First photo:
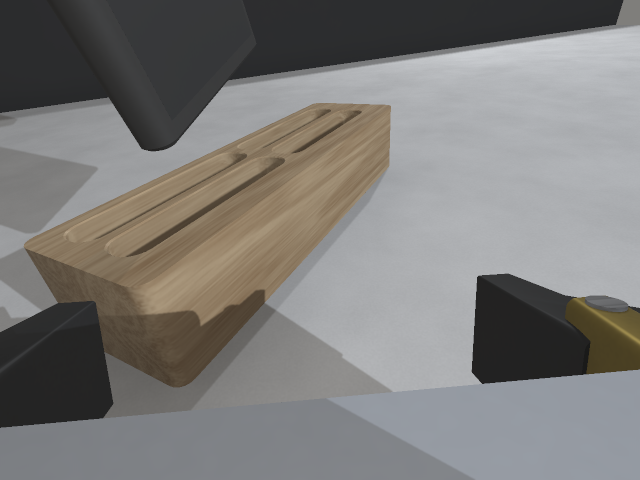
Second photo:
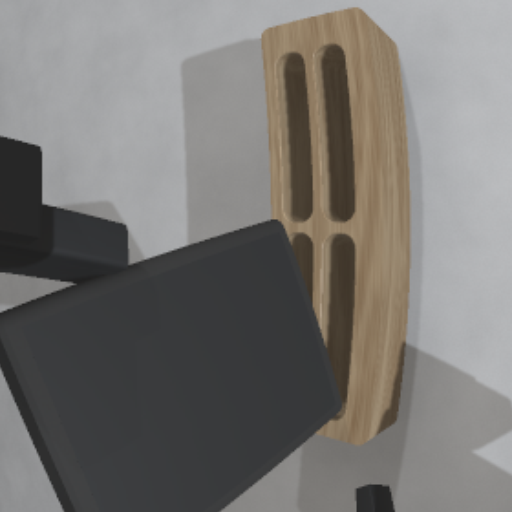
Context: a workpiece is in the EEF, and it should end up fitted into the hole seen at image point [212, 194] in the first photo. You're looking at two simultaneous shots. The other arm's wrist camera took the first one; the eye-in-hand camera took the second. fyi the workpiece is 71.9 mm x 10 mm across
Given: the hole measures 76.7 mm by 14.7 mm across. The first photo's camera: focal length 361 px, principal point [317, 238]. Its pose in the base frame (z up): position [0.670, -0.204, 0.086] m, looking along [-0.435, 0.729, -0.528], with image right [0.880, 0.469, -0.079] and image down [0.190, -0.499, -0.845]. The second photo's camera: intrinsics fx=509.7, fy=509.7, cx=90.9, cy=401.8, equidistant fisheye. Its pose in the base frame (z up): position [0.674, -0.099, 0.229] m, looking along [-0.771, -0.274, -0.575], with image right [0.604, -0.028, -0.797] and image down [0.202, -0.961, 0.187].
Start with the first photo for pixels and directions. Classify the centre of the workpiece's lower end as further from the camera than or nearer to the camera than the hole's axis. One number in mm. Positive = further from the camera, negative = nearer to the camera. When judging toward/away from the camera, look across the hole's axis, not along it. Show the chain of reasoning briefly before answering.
The first photo: leading end at [212, 88], hole at [212, 194]
The second photo: leading end at [306, 317], hole at [336, 328]
Let g be the gap along the axis, d the offset away from the first photo's camera, and s the offset to the right in the first photo
s ≈ 7.5 mm
In the first photo it looks 30.8 mm out along the axis: 0.92 g + 0.38 d - 0.01 s = 30.8
In the second photo it looks -5.4 mm across the axis (down is positive): -0.86 d - 0.5 s = -5.4
Solving: g = 32.8 mm, d = 1.9 mm
Final answer: 1.9
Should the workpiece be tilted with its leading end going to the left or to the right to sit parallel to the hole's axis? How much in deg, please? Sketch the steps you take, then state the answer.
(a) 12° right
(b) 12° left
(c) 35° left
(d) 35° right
Leading end at [212, 88]
20 mm back along its center line: [179, 14]
If it were straight, that would be at [194, 10]
The difference has a component of 15.9 px to the left
At about 3.85 px/mm, that's 15.9 / 3.85 = 4.1 mm
Its tail end leans asin(4.1 / 20) = 12° that way, so its leading end points to the right
Final answer: b
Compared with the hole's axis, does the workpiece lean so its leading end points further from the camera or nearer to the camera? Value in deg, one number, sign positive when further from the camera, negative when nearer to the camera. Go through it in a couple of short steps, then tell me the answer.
If it were straight, the workpiece would be seen about 82° from end-on
It's seen about 74° from end-on
Its tail end leans 82 - 74 = 8° nearer to the camera, so its leading end points further from the camera
Final answer: 8
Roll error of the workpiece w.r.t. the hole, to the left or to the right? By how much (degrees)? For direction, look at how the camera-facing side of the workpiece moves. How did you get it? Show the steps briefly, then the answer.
Across its leading end, its midline runs from [201, 90] to [223, 86]
Matched to the hole, that would run from [203, 89] to [221, 88]
So it's rolled about 16° to the right
Final answer: 16° right
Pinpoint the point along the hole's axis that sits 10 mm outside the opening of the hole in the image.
[205, 166]
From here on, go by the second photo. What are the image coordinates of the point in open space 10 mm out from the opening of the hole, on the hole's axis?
[325, 330]
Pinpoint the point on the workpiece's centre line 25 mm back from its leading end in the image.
[266, 341]
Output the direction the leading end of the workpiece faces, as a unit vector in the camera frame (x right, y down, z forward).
[0.79, -0.41, 0.45]
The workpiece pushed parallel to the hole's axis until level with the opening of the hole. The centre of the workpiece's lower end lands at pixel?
[345, 313]
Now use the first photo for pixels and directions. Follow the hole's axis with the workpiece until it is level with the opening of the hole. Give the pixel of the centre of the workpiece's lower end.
[233, 188]
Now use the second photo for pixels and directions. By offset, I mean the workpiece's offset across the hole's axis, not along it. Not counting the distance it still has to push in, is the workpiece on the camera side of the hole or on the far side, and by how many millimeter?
On the camera side, 5.3 mm.
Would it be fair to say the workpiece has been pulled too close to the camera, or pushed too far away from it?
pulled
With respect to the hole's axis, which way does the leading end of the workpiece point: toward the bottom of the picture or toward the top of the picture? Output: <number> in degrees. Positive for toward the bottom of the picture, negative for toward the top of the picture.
-13
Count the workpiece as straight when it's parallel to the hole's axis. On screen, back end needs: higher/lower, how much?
Higher, 13°
